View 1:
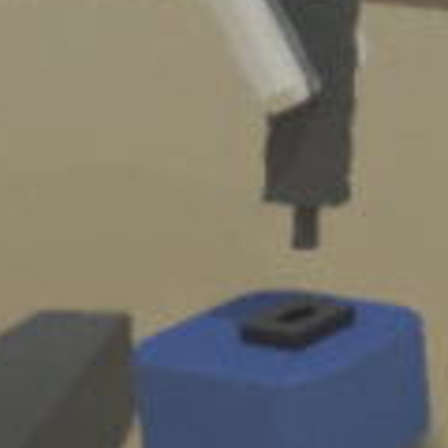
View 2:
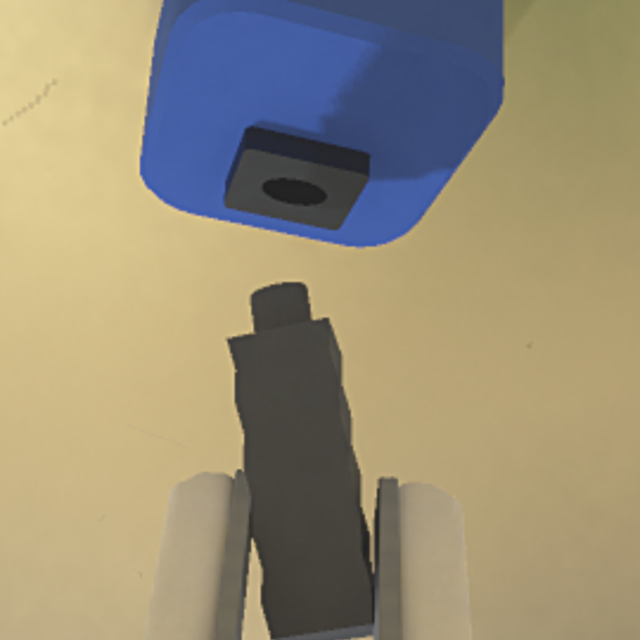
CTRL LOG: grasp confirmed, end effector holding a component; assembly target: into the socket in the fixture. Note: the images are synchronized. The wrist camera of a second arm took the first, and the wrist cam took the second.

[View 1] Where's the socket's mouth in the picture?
[297, 314]
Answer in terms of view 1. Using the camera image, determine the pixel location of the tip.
[305, 248]
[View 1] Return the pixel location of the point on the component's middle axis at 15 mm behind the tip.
[310, 121]
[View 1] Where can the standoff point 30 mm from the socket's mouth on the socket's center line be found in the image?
[271, 69]
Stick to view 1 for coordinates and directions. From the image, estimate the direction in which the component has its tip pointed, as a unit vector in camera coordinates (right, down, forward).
[-0.07, 0.99, 0.10]
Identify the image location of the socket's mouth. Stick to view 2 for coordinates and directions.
[294, 192]
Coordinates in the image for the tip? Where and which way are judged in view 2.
[278, 290]
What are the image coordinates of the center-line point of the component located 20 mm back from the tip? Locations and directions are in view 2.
[309, 503]
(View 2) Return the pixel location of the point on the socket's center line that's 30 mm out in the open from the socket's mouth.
[273, 506]
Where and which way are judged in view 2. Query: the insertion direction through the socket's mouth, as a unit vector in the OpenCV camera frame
[0.07, -0.95, 0.30]
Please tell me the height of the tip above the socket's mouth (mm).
8.8
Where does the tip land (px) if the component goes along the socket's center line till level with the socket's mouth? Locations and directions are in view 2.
[283, 207]
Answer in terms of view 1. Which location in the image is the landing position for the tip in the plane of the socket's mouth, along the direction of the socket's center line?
[312, 318]
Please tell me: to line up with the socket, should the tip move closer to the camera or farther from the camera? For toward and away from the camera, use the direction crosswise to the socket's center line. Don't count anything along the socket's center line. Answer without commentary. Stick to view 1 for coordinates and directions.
Farther
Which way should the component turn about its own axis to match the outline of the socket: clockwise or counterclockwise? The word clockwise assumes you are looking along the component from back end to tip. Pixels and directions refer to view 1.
Clockwise
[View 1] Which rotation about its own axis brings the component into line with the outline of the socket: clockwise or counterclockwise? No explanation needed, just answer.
Clockwise
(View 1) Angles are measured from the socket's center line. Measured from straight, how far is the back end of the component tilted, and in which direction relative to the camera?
8°, away from the camera
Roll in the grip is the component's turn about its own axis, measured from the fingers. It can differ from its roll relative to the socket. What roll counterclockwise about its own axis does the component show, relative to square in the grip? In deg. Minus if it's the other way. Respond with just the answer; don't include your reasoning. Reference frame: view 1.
10
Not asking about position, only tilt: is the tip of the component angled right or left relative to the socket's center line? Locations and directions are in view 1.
Left
